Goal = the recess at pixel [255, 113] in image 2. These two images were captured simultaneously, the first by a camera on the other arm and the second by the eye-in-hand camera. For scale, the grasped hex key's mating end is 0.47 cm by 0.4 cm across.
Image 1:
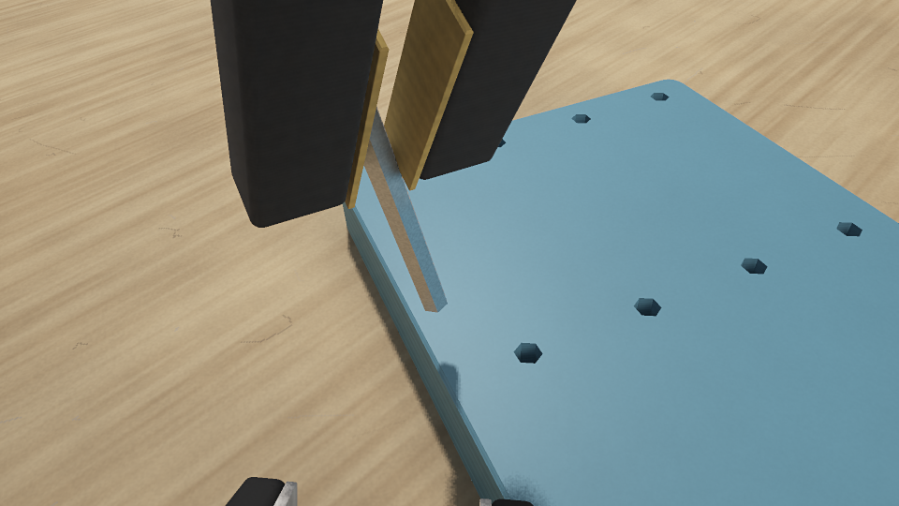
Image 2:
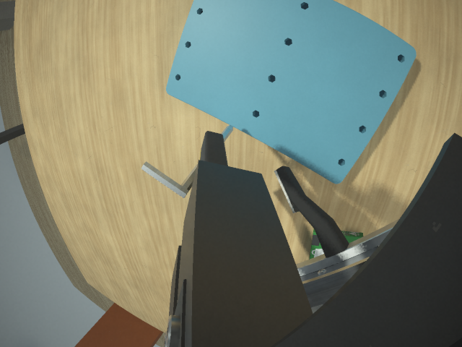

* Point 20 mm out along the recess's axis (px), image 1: x=532, y=271

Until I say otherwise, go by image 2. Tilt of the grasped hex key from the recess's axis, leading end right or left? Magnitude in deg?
1° left

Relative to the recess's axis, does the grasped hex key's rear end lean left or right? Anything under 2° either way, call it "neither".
neither
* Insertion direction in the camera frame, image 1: [0.04, 0.74, 0.67]
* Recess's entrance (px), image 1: x=528, y=352

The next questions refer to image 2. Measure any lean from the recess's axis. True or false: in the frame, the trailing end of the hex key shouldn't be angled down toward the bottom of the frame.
True

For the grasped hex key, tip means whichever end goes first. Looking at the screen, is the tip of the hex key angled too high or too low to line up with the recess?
Too high
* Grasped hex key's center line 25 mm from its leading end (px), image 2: x=214, y=148

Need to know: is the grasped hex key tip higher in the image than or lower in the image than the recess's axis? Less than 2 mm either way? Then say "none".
Lower
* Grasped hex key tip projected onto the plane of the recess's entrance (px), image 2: x=235, y=124
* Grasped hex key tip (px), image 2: x=230, y=127
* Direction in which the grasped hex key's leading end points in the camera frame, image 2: [0.35, -0.61, 0.71]
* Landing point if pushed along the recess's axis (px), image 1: x=438, y=339

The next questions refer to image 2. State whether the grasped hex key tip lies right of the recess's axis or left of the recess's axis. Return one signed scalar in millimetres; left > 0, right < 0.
14.0

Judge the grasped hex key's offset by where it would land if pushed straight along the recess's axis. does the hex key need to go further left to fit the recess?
no
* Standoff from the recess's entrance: 9.8 mm
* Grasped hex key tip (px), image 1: x=435, y=302
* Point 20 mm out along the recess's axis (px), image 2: x=246, y=120

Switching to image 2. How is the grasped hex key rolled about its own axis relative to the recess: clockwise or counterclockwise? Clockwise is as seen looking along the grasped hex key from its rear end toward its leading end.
Clockwise

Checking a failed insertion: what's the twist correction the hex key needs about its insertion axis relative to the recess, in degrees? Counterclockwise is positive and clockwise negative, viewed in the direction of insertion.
10°
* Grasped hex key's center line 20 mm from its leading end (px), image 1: x=406, y=230

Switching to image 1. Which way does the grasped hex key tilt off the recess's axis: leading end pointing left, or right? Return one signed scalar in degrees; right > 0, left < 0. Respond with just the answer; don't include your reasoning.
8

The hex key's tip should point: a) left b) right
a

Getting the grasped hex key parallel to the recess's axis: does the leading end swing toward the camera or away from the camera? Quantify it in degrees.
10° toward
